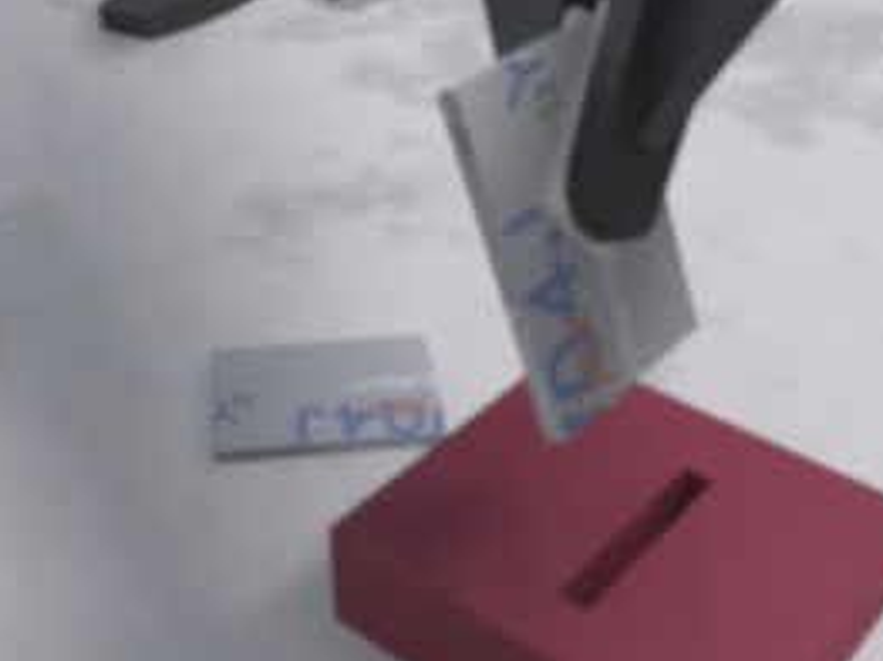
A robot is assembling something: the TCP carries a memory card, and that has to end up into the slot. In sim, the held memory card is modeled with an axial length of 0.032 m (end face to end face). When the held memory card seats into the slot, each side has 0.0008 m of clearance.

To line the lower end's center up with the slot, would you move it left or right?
Right

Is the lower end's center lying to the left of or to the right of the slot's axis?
Left

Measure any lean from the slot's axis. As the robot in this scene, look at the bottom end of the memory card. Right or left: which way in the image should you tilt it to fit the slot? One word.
left

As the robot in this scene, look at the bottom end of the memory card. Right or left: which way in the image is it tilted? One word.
right

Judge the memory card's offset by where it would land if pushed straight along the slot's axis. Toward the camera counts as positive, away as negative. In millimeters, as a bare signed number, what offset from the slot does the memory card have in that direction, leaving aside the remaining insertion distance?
-1

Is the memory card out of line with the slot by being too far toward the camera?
No

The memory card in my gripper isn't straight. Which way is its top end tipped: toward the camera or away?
Away from the camera.

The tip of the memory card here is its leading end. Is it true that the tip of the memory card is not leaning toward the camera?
No
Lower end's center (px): (627, 382)
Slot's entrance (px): (639, 534)
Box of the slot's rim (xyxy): [556, 467, 714, 611]
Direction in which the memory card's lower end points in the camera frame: [0.32, 0.85, 0.42]
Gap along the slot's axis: 19 mm
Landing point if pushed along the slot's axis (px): (605, 523)
